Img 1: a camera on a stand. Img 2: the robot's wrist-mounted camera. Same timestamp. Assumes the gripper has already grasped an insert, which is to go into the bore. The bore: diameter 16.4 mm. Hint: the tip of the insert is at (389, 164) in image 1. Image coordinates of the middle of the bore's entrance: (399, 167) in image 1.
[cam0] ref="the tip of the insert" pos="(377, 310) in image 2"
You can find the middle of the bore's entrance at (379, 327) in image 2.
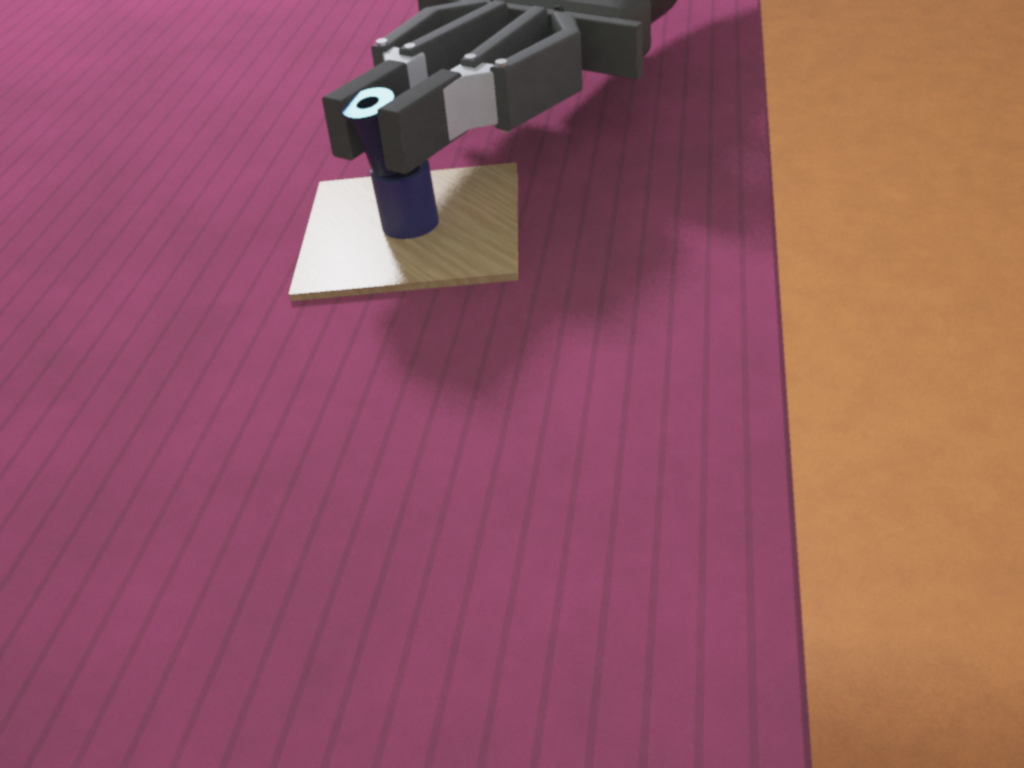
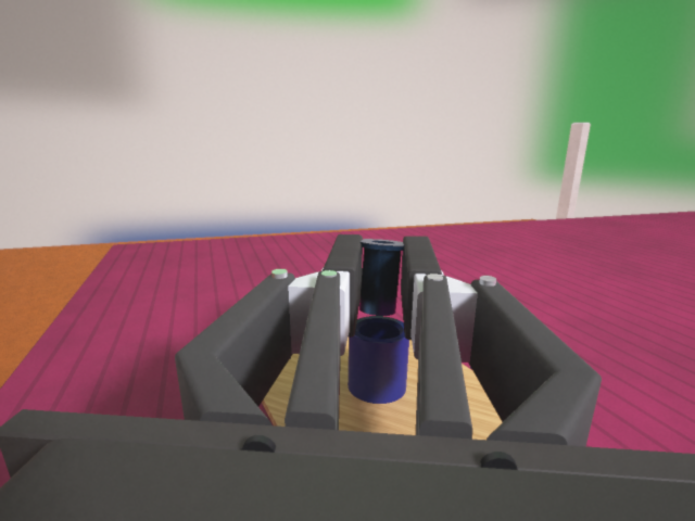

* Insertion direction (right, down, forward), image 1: [0.11, 0.77, 0.63]
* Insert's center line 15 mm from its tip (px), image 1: (378, 133)
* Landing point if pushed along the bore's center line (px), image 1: (391, 175)
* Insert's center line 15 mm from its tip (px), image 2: (380, 275)
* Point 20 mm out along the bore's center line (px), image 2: (381, 281)
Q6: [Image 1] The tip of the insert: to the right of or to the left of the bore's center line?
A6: Left
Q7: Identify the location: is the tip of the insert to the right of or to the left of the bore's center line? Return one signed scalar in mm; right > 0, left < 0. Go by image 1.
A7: -3.8
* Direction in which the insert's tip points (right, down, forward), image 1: [0.22, 0.70, 0.68]
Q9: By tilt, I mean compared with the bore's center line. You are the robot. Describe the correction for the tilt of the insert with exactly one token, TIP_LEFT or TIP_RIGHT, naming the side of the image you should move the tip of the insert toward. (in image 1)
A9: TIP_LEFT
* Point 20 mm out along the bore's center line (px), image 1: (390, 122)
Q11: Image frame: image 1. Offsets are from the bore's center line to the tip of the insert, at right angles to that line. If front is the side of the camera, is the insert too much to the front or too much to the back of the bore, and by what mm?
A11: Too much to the front, 5.7 mm.
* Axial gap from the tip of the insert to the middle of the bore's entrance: 4.6 mm
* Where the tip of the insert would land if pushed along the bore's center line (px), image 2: (377, 320)
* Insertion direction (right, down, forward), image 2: [-0.02, 0.96, 0.28]
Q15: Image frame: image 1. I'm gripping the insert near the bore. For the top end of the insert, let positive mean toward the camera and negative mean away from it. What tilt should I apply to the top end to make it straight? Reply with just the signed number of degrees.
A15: -4
